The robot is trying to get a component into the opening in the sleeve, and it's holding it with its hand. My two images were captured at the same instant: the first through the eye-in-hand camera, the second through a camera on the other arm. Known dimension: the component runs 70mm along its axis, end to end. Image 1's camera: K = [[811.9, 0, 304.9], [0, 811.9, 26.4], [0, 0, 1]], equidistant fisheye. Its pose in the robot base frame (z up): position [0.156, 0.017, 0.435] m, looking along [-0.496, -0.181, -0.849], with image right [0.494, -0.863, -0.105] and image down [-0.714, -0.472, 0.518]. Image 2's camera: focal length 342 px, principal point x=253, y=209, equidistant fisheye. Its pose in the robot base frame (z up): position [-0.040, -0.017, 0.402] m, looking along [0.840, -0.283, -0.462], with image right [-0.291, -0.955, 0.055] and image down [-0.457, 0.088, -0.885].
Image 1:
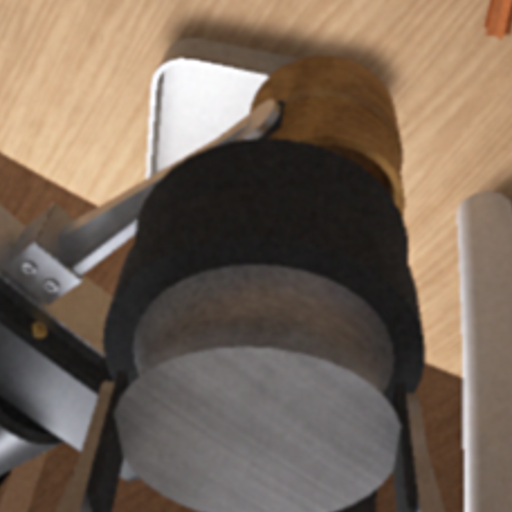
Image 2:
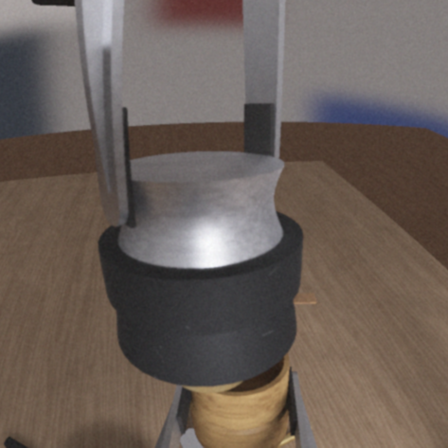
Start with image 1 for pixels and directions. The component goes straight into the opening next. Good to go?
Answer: Not yet. Shift the component 11 mm right and 2 mm to the far side. Then guide it straight in.

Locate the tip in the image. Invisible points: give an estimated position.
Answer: x=274, y=206

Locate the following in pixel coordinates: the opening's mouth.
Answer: x=323, y=207

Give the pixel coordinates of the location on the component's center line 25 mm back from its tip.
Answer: x=269, y=275

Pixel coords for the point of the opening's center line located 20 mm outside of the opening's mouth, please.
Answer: x=324, y=260

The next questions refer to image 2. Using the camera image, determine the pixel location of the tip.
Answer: x=210, y=363

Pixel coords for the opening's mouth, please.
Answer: x=237, y=358

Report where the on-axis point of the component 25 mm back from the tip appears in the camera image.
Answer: x=205, y=305

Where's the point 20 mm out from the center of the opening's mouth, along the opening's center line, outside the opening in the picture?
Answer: x=236, y=315

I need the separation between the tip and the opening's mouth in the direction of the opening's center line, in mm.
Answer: 3 mm

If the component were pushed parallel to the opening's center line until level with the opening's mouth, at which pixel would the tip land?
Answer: x=210, y=370

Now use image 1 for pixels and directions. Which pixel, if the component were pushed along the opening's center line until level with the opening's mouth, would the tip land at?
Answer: x=275, y=198
